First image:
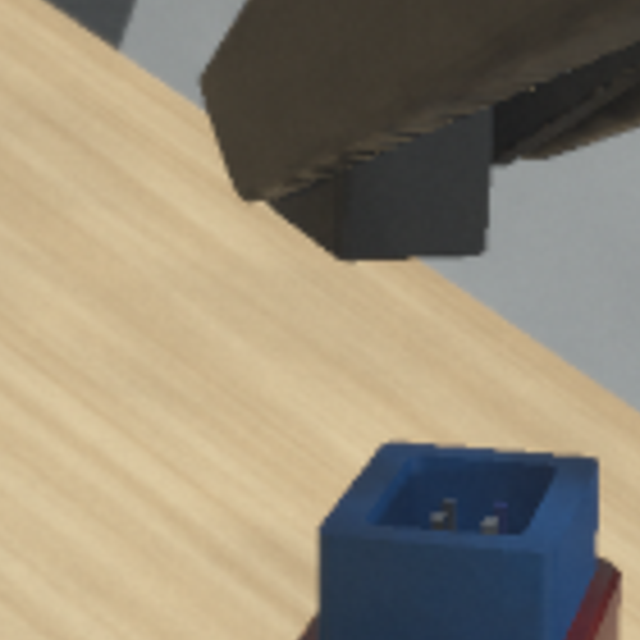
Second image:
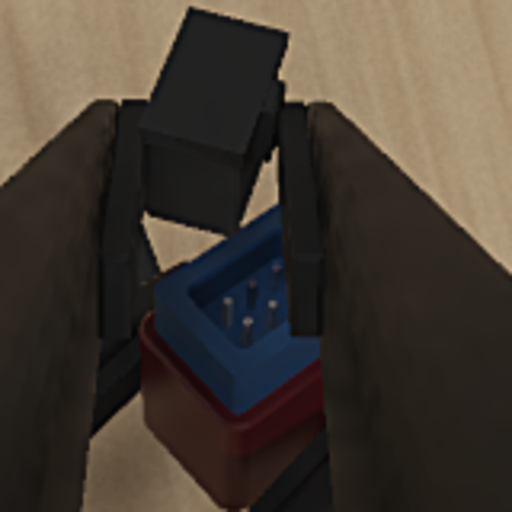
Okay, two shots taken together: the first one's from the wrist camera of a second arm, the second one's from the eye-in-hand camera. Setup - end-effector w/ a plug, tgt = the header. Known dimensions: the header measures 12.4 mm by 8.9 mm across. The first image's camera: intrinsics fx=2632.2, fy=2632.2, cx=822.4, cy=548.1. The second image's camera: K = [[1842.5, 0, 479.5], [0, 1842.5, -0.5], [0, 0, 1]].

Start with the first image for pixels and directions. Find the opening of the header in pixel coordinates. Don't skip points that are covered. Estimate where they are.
(464, 494)

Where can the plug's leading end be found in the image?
(374, 231)

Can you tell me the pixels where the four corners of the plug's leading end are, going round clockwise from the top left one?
(261, 205), (407, 201), (491, 257), (337, 264)

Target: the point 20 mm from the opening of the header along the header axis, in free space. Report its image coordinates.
(468, 144)

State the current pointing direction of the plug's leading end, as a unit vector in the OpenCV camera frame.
[-0.10, 0.93, 0.35]

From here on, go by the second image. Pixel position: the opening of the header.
(262, 285)

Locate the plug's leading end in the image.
(209, 174)

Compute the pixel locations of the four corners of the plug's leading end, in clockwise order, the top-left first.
(184, 111), (274, 135), (235, 241), (141, 216)

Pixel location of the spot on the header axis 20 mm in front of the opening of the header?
(270, 158)

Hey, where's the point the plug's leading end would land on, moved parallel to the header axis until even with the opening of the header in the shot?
(207, 272)

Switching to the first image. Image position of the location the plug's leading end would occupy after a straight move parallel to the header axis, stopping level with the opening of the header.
(374, 505)

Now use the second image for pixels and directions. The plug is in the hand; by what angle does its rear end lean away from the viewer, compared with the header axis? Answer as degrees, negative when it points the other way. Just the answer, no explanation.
-2

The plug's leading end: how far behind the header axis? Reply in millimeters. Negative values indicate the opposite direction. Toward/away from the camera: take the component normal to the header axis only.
1

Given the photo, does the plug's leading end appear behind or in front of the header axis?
behind

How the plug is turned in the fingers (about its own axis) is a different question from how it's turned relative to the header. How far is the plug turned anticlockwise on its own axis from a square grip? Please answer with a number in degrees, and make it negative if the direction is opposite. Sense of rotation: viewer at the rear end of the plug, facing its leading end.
-17

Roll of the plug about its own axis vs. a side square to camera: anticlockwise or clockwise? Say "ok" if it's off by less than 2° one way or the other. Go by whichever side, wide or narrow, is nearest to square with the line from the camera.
clockwise

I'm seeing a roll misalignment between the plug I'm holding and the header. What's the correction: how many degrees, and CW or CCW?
34° CW

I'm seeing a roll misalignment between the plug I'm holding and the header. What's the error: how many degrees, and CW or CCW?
34° CCW

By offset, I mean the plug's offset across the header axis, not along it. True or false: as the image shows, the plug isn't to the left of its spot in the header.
False

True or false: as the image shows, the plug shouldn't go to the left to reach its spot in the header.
True

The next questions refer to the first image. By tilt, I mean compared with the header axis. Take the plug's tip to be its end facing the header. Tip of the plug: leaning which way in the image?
Left

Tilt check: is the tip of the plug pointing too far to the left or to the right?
left
